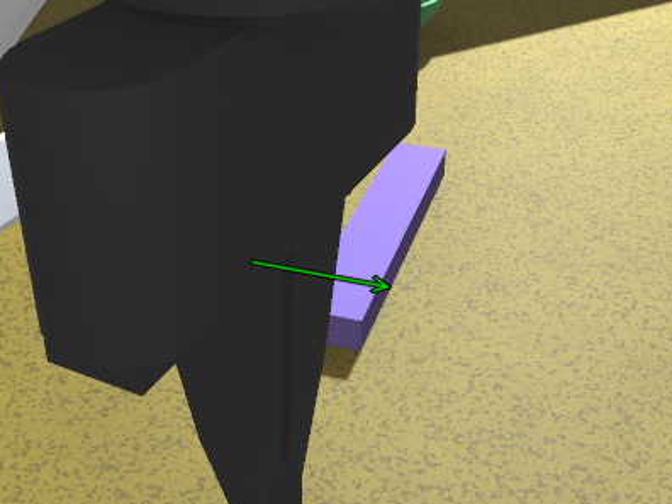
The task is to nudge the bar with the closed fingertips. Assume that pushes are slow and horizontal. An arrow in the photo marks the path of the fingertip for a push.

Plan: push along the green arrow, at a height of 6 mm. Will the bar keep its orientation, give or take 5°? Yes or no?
No
